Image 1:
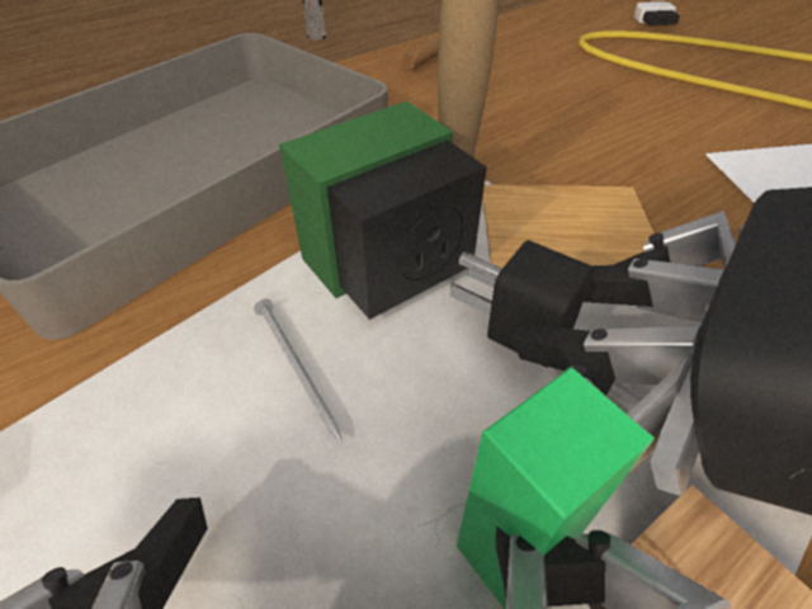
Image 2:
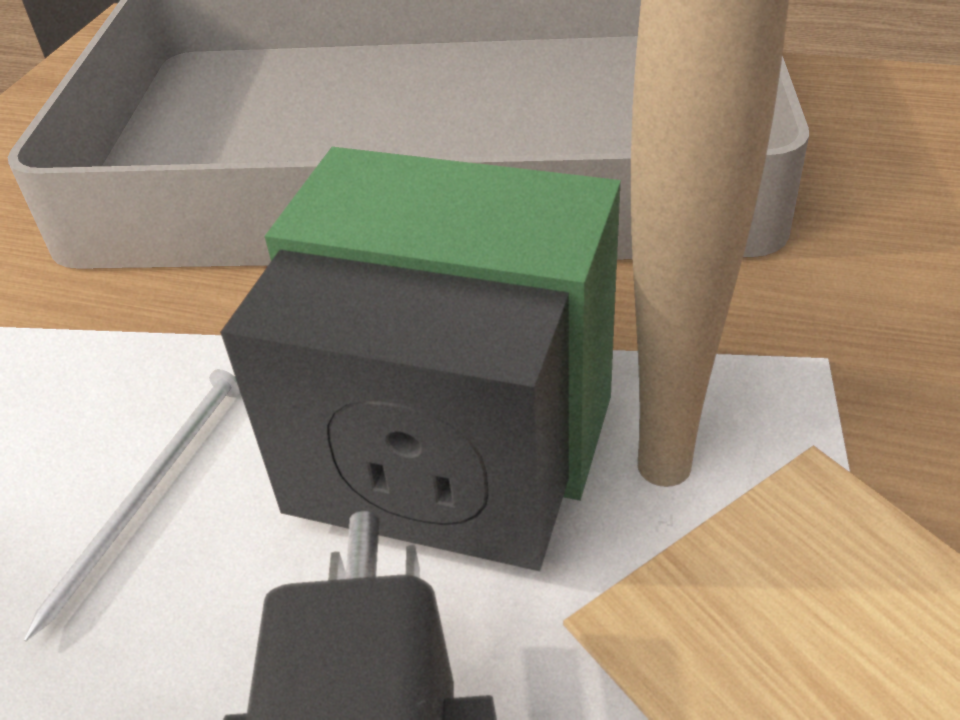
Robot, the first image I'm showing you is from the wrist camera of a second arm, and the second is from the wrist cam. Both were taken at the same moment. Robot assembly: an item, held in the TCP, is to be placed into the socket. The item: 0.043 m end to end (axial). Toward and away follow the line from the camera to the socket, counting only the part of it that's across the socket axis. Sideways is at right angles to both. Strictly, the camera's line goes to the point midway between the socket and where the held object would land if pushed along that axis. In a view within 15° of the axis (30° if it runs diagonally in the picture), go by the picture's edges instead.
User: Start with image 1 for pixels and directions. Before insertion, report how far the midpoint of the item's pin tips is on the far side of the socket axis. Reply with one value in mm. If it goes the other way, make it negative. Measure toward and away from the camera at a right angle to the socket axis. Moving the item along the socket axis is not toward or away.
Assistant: -0.7
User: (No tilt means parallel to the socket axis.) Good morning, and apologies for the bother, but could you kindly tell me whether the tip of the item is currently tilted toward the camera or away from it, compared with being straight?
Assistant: Toward
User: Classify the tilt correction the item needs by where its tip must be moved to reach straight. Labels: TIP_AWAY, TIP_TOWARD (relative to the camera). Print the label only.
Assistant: TIP_AWAY
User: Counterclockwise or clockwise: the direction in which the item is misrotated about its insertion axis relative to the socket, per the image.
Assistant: counterclockwise
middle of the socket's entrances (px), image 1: (432, 245)
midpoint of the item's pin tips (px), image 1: (460, 269)
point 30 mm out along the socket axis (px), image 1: (484, 291)
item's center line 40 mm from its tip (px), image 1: (562, 315)
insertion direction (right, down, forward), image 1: [-0.58, -0.60, 0.54]
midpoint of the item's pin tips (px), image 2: (370, 540)
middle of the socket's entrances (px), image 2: (407, 466)
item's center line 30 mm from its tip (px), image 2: (360, 710)
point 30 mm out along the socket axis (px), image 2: (341, 609)
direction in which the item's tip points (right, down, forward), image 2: [-0.03, -0.68, 0.73]
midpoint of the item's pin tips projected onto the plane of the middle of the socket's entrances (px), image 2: (406, 463)
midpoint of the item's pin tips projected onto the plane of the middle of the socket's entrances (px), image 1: (432, 244)
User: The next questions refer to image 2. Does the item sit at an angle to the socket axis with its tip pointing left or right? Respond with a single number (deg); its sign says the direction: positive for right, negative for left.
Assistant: -17
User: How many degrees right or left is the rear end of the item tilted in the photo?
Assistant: 17° right.
